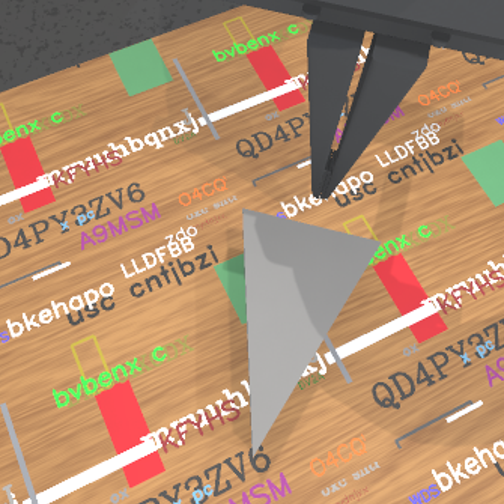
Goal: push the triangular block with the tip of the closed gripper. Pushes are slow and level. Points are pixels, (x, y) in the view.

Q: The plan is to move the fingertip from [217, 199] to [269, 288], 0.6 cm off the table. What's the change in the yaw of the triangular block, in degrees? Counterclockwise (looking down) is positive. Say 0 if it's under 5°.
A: 0
